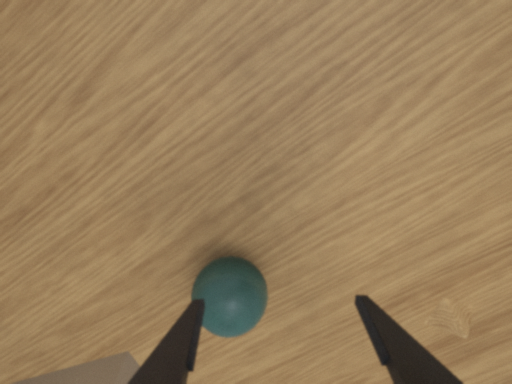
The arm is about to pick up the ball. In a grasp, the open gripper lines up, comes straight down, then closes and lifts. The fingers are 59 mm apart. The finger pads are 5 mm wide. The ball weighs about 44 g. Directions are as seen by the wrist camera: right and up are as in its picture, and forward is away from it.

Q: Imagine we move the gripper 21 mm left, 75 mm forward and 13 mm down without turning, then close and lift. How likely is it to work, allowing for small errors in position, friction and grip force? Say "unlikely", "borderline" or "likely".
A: borderline

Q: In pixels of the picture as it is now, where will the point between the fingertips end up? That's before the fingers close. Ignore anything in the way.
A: (238, 277)

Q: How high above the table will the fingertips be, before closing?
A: 28 mm
